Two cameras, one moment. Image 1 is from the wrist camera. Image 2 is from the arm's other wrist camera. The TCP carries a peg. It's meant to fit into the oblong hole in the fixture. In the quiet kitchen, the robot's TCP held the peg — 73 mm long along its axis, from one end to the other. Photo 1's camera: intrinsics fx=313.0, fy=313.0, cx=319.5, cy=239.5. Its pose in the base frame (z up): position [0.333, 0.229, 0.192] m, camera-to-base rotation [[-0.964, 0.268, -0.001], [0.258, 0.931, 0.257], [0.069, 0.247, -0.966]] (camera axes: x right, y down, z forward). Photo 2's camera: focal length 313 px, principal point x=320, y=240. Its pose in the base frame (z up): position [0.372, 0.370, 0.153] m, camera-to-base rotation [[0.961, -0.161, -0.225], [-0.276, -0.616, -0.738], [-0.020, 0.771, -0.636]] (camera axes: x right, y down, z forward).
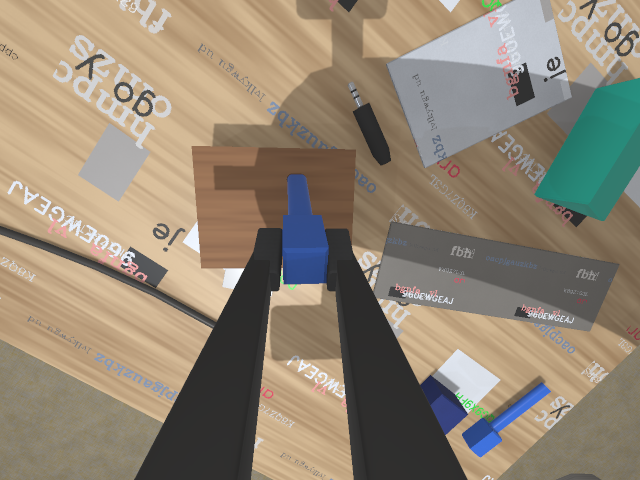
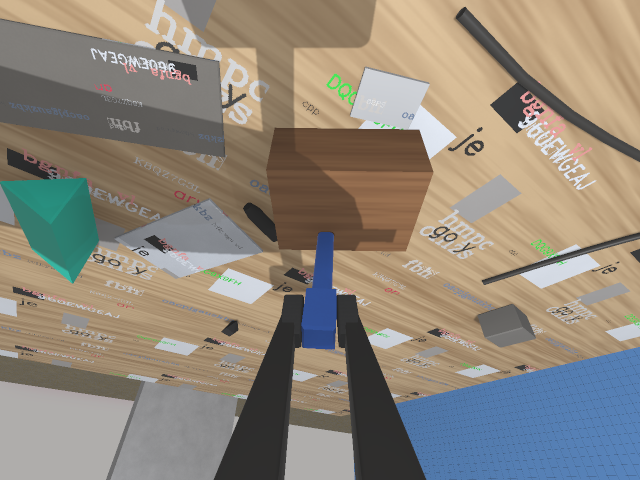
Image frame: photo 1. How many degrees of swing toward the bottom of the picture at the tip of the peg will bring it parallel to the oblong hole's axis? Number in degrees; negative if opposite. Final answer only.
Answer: 17
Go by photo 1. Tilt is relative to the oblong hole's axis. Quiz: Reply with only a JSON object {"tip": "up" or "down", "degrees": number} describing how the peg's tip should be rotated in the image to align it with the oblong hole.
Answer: {"tip": "down", "degrees": 17}
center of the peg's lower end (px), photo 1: x=296, y=179
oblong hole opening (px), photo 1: x=296, y=179
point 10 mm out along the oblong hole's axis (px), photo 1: x=296, y=180
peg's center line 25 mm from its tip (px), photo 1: x=299, y=200
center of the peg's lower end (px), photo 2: x=325, y=236
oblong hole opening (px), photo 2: x=326, y=234
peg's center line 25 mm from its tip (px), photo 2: x=323, y=262
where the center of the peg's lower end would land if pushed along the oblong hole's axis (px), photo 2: x=325, y=234
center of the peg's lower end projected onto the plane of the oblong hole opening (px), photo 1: x=296, y=179
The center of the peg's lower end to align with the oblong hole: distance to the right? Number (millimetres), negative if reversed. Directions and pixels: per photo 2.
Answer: 0
